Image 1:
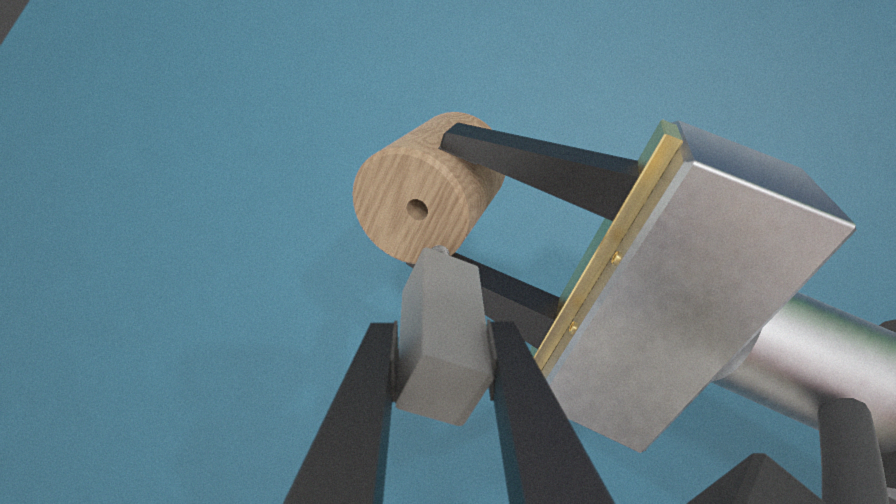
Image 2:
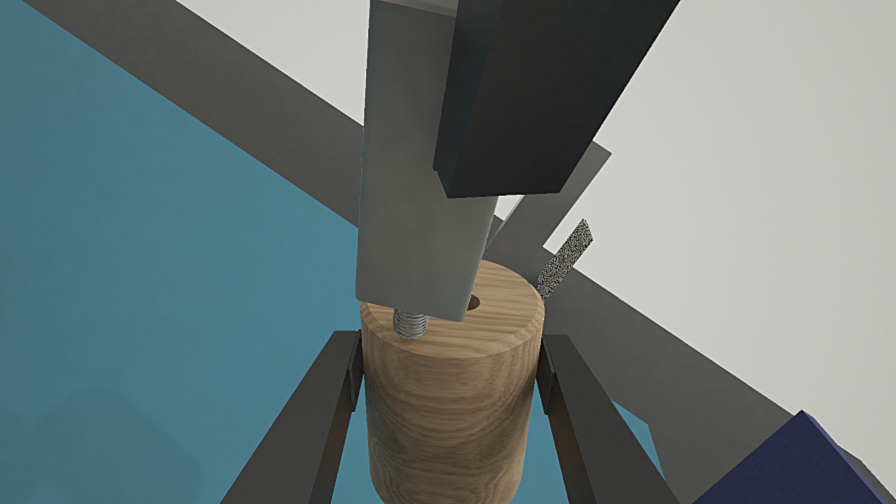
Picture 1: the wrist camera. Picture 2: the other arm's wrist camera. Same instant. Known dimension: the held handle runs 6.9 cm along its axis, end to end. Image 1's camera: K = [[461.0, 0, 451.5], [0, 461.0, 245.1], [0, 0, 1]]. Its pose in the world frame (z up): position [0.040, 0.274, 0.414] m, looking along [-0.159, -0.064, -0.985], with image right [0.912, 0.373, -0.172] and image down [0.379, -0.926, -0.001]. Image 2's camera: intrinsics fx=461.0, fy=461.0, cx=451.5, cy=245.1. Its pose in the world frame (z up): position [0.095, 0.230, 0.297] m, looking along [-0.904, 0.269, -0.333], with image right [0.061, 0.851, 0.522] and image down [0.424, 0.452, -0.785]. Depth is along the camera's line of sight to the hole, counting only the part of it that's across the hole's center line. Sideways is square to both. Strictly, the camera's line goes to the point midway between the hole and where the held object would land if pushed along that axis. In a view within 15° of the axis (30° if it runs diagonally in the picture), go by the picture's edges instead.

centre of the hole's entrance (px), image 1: (417, 209)
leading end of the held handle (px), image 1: (439, 253)
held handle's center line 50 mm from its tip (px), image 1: (442, 340)
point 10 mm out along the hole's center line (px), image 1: (406, 220)
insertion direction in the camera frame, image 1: [0.33, -0.46, 0.82]
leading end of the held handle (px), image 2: (409, 325)
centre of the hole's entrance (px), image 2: (463, 301)
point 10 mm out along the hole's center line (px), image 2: (465, 266)
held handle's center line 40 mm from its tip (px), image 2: (433, 185)
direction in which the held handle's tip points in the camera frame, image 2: [-0.16, 0.69, 0.71]
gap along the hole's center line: 1.9 mm
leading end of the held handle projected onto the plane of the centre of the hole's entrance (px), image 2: (410, 332)
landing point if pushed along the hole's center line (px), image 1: (440, 251)
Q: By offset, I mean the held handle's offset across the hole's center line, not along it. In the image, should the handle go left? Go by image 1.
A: Yes
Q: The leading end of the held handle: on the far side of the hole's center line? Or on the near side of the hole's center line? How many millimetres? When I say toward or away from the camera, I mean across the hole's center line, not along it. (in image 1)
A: far side, 7.3 mm
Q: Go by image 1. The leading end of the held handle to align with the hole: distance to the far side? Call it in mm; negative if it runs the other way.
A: -7.3
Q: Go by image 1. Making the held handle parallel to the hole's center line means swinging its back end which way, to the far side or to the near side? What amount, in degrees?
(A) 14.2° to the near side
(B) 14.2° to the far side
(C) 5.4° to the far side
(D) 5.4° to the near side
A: B
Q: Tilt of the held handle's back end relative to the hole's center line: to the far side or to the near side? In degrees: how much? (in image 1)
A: near side, 14.2°
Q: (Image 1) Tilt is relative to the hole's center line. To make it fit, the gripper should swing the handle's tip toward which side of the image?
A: Right
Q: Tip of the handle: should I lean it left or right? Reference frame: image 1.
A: Right.
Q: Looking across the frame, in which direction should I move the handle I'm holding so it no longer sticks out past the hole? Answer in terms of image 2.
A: To the right.
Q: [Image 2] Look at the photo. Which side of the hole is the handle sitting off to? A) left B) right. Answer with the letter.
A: A
